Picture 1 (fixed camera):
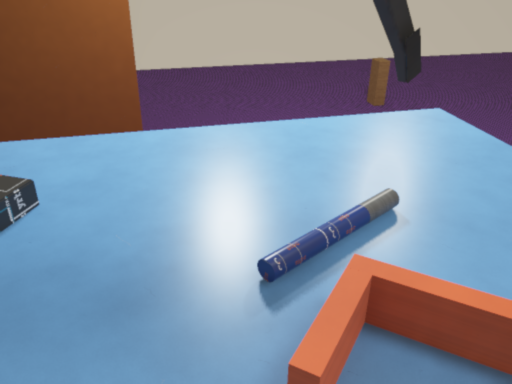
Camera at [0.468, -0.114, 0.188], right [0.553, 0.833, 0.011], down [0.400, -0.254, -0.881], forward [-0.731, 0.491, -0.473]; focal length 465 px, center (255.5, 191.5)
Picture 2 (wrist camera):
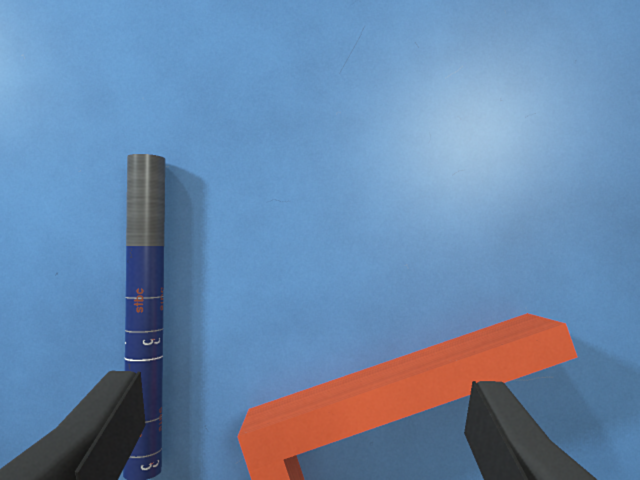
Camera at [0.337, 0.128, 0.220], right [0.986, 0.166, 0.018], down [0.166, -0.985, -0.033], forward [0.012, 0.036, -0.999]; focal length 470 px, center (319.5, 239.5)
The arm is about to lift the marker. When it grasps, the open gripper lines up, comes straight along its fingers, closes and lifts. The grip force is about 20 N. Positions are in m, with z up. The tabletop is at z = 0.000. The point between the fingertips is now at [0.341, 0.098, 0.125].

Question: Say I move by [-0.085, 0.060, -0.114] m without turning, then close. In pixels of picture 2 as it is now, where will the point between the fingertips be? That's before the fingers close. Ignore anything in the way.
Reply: [142, 157]

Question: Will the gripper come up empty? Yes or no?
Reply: No

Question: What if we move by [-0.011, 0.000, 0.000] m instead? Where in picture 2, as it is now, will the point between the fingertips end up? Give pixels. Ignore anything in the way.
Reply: [250, 393]

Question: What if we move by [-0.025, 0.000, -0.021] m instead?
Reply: [204, 359]

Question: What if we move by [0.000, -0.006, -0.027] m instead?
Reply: [304, 391]

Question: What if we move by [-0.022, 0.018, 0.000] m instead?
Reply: [213, 295]
